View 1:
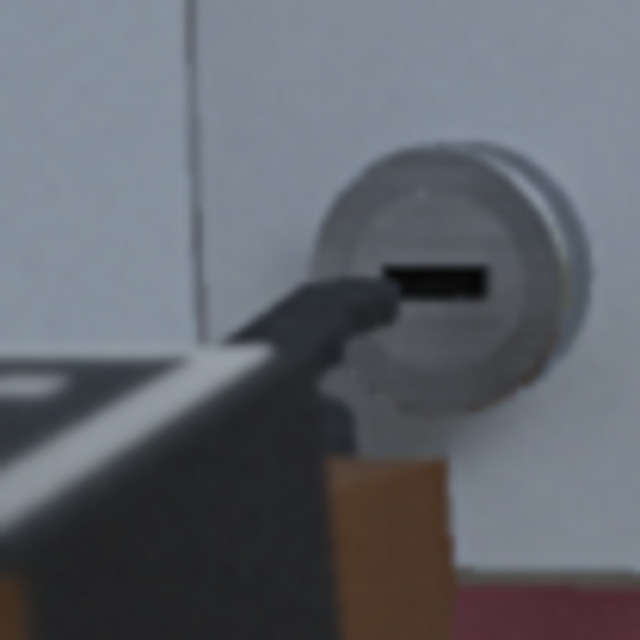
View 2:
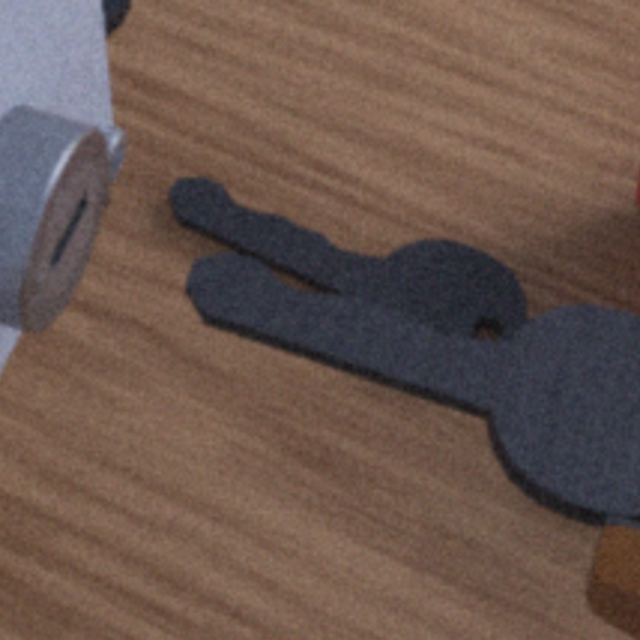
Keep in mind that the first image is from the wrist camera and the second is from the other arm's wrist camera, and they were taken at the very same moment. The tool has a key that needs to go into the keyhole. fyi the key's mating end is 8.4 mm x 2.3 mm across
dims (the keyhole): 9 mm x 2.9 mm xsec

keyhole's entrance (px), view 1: [436, 281]
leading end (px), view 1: [367, 291]
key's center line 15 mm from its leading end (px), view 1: [306, 340]
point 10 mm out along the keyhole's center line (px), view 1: [397, 295]
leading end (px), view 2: [189, 274]
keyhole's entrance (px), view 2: [68, 231]
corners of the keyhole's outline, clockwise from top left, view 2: [85, 188], [87, 205], [52, 274], [49, 257]
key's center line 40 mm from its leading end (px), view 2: [575, 405]
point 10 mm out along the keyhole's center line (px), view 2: [160, 259]
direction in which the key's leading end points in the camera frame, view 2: [-0.95, -0.30, 0.12]
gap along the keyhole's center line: 14 mm
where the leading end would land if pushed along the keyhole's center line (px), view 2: [64, 235]
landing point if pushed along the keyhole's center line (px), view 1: [422, 272]
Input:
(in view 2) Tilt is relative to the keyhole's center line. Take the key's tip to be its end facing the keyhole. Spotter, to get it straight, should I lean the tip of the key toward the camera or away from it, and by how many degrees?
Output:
Away from the camera, 7°
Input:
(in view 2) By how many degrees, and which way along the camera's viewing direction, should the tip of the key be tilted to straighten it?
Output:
7° away from the camera
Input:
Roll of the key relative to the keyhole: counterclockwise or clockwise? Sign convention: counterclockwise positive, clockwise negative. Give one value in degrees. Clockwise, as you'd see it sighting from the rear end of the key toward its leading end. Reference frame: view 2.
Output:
0
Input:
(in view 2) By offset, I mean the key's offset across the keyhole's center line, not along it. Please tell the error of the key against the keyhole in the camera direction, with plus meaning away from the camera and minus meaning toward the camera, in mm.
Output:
-1 mm
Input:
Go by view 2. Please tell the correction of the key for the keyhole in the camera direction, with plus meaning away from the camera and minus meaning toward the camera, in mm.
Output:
+1 mm
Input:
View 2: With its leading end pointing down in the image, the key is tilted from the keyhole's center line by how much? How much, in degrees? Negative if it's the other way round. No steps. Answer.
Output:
-1
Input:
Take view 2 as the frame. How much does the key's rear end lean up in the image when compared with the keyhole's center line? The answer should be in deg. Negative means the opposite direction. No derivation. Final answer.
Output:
-1
